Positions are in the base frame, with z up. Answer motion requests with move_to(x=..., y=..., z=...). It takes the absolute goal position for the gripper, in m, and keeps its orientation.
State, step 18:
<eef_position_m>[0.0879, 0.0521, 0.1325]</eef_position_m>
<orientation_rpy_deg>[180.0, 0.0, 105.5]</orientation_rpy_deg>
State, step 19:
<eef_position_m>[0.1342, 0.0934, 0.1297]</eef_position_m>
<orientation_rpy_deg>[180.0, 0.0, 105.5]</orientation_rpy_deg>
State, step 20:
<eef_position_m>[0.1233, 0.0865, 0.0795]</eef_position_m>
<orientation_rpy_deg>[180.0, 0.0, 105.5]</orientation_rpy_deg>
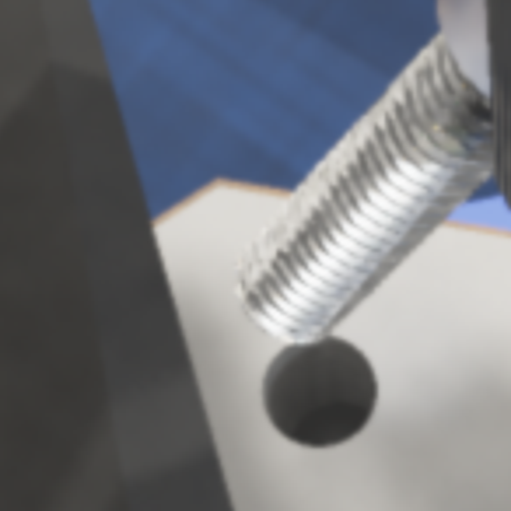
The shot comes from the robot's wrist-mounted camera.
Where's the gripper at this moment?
[0.1233, 0.0865, 0.0795]
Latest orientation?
[180.0, 0.0, 105.5]
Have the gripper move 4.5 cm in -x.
move_to(x=0.0783, y=0.0865, z=0.0795)
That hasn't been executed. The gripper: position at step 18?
[0.0879, 0.0521, 0.1325]
